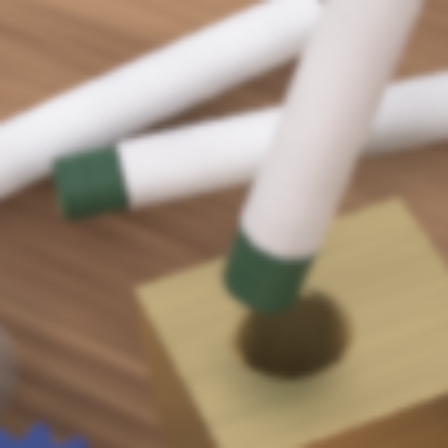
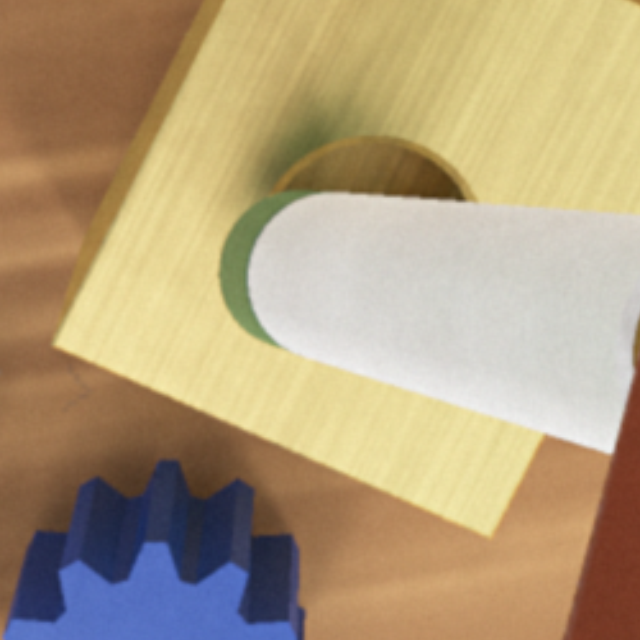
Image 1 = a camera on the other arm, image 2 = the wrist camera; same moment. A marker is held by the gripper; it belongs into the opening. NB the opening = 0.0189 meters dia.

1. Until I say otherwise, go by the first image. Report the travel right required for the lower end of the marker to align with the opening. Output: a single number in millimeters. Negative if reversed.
5

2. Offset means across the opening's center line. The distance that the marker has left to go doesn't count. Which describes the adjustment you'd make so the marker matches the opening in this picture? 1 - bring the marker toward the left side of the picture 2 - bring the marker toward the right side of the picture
2

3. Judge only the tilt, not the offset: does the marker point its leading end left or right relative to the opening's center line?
left

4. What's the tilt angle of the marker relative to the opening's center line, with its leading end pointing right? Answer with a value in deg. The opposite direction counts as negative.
-19

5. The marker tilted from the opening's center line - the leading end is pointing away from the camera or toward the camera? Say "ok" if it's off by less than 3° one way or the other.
ok

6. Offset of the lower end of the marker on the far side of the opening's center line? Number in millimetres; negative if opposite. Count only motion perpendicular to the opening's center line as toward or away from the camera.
5

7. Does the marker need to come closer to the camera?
Yes.
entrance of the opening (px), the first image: [292, 333]
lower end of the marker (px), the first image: [259, 287]
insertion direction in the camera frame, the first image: [0.04, 0.64, 0.76]
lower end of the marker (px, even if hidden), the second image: [293, 268]
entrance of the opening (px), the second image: [371, 247]
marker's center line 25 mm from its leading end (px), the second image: [362, 282]
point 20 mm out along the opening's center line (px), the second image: [374, 318]
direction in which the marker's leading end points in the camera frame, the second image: [-0.36, 0.14, 0.92]
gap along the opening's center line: 6 mm
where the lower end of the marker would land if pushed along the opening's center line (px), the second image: [294, 247]
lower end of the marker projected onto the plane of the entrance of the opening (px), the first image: [261, 313]
